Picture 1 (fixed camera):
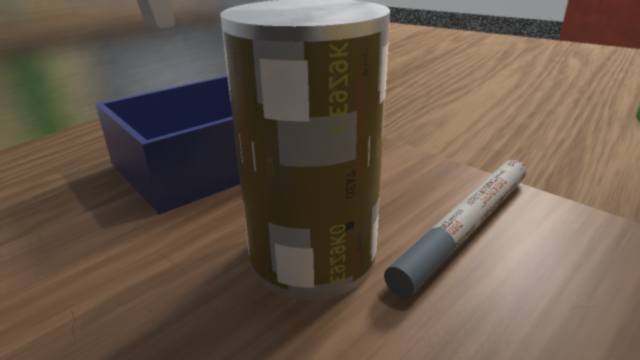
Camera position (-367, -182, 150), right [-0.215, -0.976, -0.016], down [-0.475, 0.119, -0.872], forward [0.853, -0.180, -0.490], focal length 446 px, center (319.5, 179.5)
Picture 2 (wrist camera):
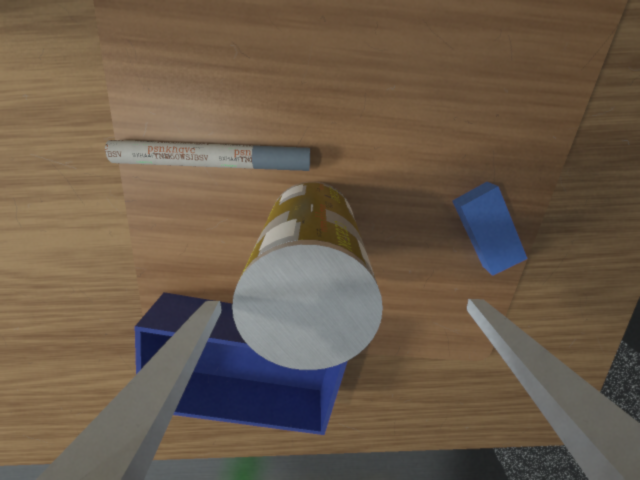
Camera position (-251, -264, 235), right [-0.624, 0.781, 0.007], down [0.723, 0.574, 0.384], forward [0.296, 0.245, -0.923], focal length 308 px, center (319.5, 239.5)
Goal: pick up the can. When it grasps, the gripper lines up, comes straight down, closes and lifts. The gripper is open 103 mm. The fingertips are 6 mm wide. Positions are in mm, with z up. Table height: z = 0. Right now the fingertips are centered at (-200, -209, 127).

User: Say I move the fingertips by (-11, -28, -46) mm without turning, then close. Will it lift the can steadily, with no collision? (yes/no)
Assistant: no
